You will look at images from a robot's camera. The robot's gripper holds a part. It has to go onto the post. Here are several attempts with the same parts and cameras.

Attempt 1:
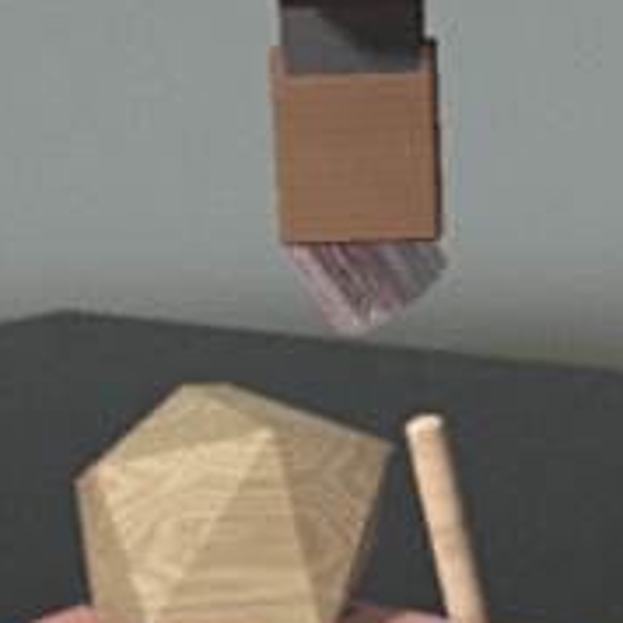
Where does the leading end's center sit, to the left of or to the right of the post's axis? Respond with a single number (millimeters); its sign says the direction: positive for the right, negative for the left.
-0.3

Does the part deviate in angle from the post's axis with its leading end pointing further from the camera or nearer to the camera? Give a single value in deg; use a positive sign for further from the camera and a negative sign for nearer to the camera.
6

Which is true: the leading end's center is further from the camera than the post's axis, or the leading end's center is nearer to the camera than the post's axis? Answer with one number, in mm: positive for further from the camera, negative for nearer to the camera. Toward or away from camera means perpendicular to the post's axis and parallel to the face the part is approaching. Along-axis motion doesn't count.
-3.6
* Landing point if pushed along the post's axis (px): (423, 427)

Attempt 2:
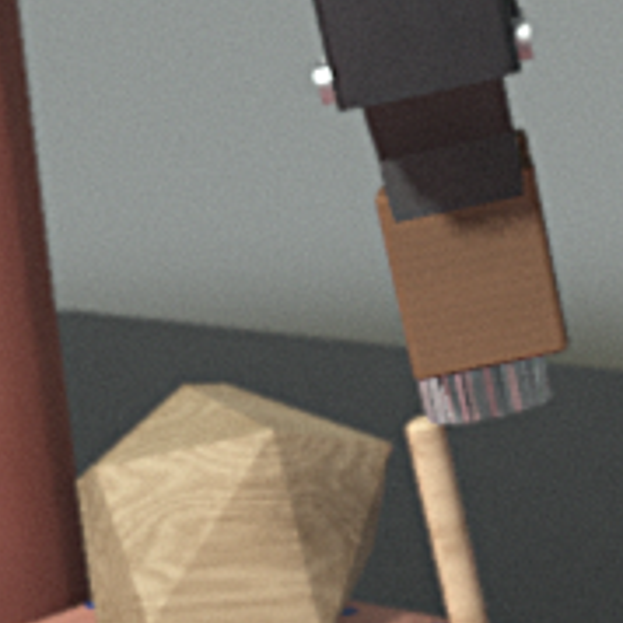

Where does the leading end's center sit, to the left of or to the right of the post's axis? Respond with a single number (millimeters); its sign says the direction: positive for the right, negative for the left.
8.9

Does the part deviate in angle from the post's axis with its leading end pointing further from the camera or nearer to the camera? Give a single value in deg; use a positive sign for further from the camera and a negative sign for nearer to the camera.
-6

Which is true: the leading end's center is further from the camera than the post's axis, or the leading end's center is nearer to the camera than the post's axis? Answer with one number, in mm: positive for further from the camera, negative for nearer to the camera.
-6.6
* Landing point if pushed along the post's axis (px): (491, 418)

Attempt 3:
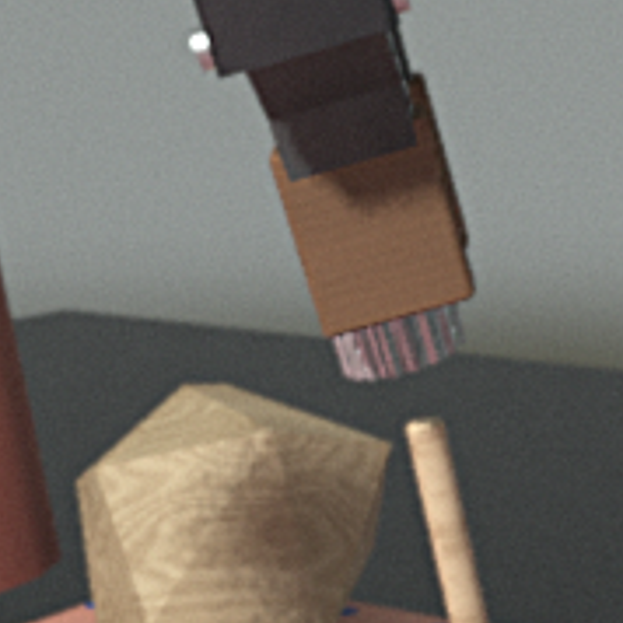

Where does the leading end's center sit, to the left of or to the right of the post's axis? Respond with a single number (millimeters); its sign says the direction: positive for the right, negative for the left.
-0.4

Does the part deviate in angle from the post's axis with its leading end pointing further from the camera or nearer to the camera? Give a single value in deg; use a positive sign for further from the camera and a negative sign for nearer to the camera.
3

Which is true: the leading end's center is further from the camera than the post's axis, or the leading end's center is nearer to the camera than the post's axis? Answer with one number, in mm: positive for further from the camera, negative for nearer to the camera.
-2.9
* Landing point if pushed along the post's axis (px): (421, 426)

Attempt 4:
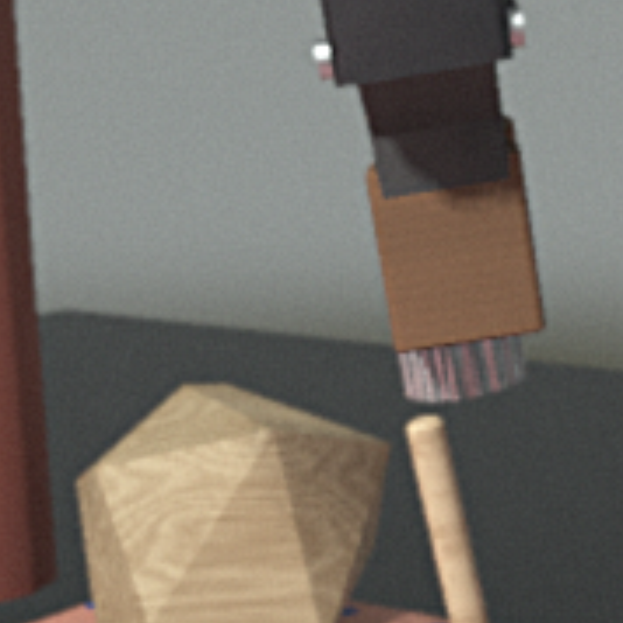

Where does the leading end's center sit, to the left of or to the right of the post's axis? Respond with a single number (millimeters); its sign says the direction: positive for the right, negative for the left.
6.8

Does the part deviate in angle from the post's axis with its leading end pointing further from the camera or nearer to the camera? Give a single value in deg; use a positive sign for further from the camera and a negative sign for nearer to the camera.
-1

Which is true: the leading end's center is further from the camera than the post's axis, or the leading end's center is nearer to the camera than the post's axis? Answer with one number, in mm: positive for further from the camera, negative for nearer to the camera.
4.1
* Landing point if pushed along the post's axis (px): (470, 401)
